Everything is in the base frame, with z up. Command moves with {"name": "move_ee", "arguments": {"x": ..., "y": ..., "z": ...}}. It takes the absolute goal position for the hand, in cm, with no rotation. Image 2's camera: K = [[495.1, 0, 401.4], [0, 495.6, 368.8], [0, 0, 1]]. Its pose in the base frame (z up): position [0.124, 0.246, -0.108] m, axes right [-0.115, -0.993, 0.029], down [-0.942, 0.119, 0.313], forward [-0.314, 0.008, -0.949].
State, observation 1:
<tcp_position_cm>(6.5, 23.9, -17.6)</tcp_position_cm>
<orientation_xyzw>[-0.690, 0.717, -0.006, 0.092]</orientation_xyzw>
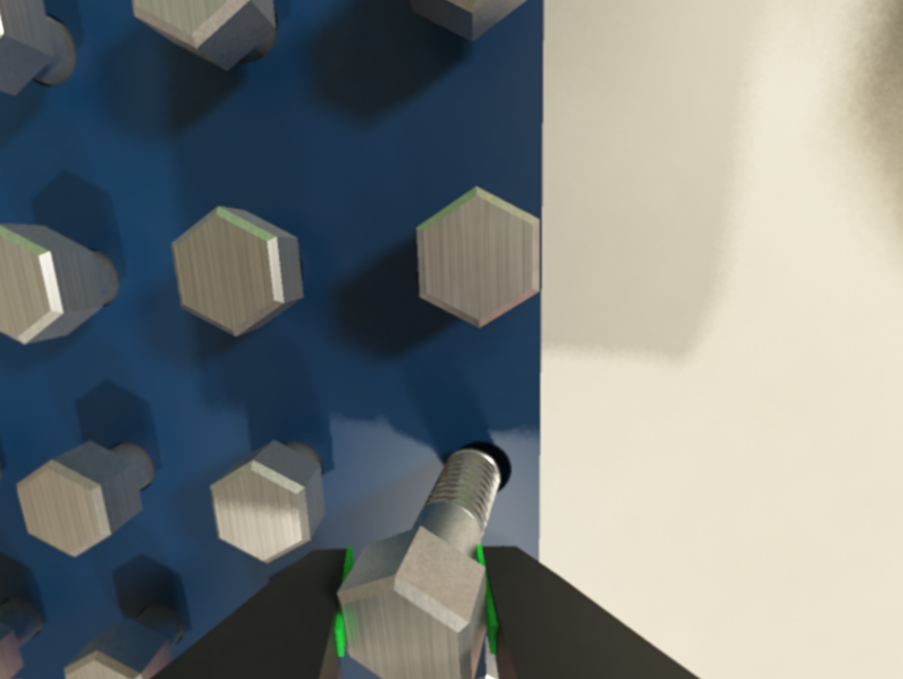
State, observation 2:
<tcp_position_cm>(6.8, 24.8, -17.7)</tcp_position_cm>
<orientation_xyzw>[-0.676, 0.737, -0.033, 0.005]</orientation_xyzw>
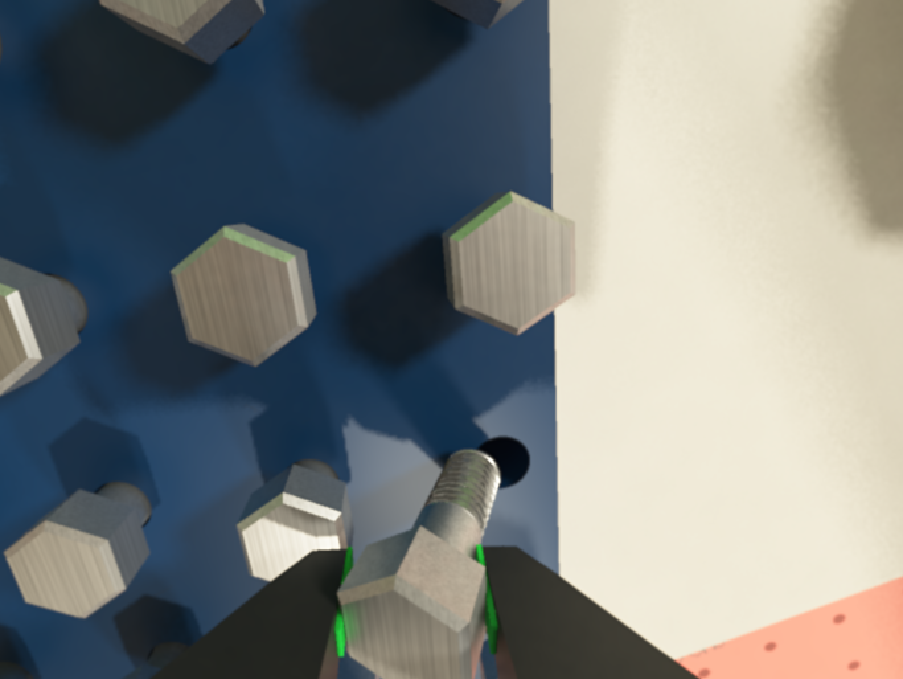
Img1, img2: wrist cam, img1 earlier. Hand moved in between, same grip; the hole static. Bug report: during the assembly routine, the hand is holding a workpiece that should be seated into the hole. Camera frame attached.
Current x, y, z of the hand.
(6.8, 24.8, -17.7)
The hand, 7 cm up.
{"name": "move_ee", "arguments": {"x": 6.8, "y": 24.8, "z": -10.7}}
